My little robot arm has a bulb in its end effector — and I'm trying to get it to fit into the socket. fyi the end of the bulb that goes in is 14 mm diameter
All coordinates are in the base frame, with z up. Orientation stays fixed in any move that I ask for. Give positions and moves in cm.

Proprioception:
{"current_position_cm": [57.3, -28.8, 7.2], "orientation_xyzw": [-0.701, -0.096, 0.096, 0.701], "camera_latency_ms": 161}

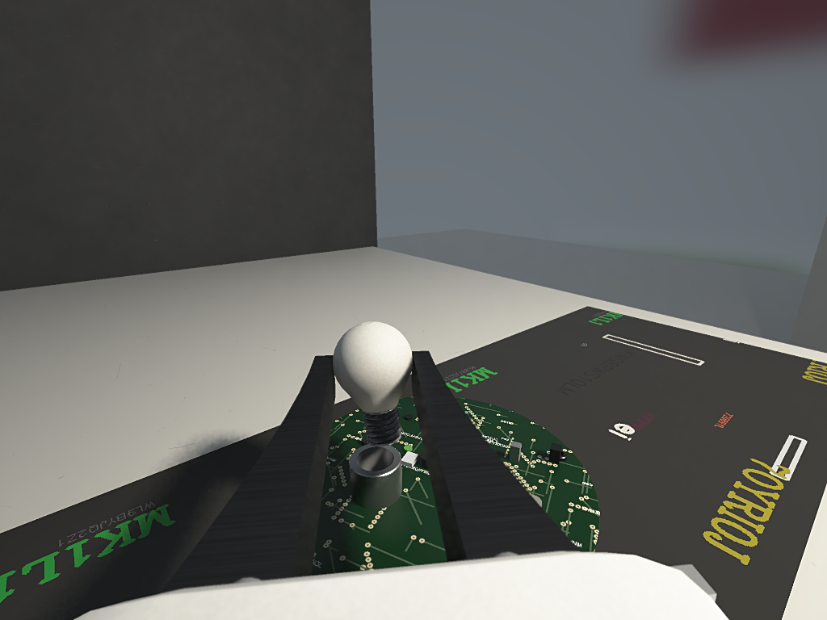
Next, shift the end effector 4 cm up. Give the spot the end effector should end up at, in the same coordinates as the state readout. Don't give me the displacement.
[57.3, -28.8, 11.2]
